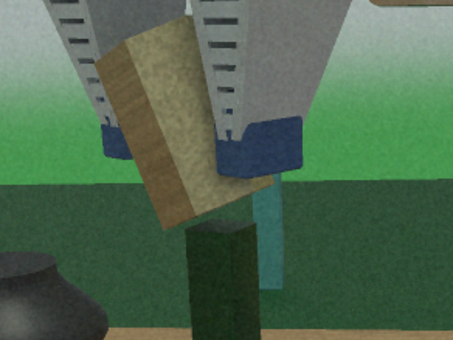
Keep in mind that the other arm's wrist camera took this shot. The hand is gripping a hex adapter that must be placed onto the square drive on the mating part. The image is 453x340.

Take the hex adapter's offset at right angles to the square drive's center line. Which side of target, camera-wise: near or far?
Near.

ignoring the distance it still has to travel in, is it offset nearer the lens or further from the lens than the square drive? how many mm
nearer the lens, 3 mm

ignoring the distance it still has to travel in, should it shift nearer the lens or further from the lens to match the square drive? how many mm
further from the lens, 3 mm

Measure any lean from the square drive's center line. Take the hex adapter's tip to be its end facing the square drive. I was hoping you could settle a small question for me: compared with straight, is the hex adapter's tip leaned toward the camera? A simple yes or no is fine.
Yes

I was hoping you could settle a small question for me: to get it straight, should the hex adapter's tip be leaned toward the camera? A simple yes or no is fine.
No

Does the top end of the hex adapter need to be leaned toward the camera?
Yes

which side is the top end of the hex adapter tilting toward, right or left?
left

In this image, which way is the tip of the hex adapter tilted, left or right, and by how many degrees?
Right, 20 degrees

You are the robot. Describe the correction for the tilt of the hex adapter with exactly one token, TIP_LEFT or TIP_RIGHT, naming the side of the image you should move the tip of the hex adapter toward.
TIP_LEFT
